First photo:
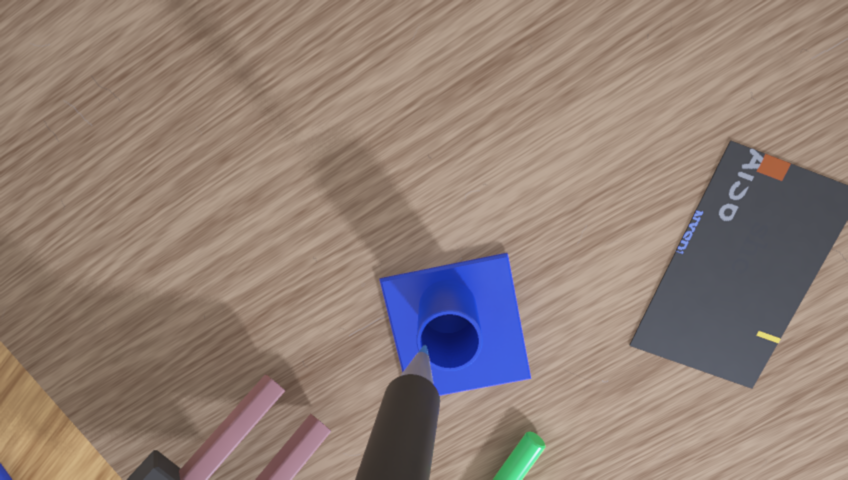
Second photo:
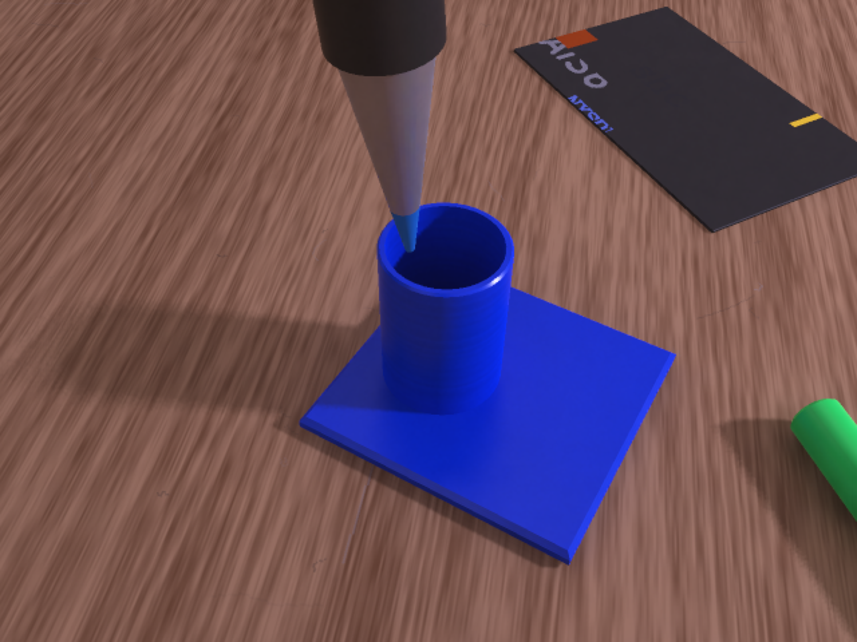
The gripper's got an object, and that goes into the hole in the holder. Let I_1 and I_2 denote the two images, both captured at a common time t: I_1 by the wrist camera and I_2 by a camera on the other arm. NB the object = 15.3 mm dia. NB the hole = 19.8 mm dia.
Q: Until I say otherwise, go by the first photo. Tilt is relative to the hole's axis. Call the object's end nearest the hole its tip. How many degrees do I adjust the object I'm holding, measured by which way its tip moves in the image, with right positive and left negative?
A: -4.5°

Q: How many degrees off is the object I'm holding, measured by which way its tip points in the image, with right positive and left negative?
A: 4.5°

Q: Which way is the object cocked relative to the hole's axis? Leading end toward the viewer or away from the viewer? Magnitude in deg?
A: 2.2° away

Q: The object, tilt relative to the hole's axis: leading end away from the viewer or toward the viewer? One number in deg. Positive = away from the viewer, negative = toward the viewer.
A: 2.2

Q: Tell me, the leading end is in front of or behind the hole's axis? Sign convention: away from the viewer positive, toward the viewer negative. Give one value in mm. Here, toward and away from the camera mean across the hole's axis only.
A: -0.2
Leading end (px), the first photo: (424, 347)
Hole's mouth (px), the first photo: (449, 341)
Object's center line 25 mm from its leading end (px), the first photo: (416, 382)
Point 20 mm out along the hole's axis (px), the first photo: (451, 369)
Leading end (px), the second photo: (409, 248)
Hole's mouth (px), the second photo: (445, 245)
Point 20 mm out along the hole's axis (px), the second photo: (448, 144)
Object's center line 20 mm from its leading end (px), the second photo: (396, 144)
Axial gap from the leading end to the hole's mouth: 5.0 mm
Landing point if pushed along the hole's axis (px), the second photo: (410, 271)
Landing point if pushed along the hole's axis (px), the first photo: (424, 341)
